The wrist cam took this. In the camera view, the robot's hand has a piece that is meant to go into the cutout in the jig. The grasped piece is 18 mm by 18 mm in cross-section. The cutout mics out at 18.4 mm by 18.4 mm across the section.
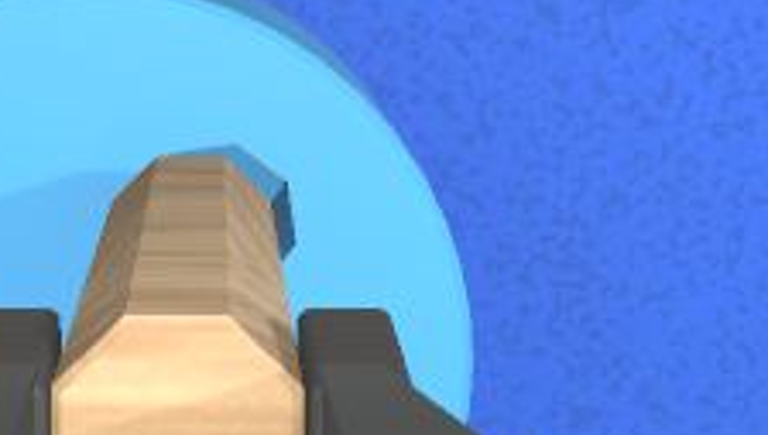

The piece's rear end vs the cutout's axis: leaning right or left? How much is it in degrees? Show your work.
Tip at [190, 232]
50 mm back along its center line: [183, 344]
If it were straight, that would be at [185, 358]
The difference has a component of 2.0 px left
At about 11.58 px/mm, that's 2.0 / 11.58 = 0.2 mm
Its rear end leans asin(0.2 / 50) = 0° that way
=> 0 deg
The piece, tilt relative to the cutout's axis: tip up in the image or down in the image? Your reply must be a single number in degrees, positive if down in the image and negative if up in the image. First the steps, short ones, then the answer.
Tip at [190, 232]
50 mm back along its center line: [183, 344]
If it were straight, that would be at [185, 358]
The difference has a component of 13.9 px up in the image
At about 11.17 px/mm, that's 13.9 / 11.17 = 1.2 mm
Its rear end leans asin(1.2 / 50) = 1° that way, so its tip points down in the image
=> 1
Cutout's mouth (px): [215, 223]
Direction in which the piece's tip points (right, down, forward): [0.02, -0.15, 0.99]
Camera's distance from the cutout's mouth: 20.8 cm
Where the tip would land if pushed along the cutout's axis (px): [191, 219]
